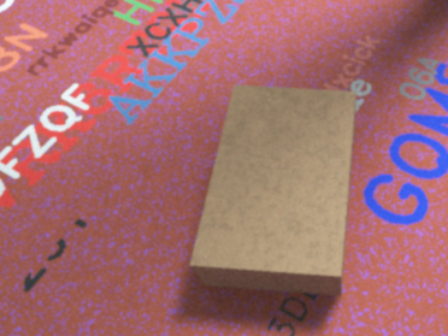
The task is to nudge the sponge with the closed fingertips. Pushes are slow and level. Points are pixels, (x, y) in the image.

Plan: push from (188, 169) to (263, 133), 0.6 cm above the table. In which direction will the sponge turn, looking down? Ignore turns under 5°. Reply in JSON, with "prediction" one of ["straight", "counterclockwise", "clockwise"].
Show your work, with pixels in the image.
In the image, it goes mostly right.
The center of mass is at (284, 183). Projected to the push's height, it's at (286, 190).
The push's line passes above the center of mass.
Pushing right, above the center of mass, turns it clockwise.
Answer: {"prediction": "clockwise"}
